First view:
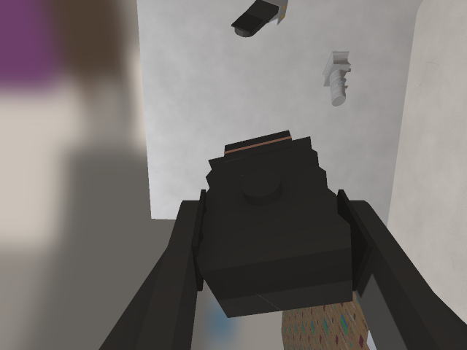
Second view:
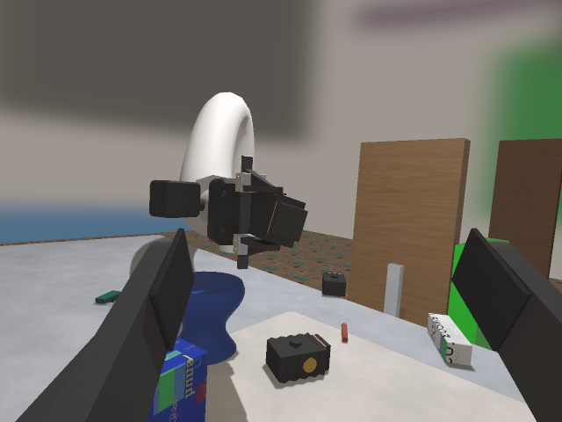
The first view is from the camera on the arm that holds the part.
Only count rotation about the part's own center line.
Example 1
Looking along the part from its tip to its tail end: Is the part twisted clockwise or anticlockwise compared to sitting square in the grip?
Clockwise
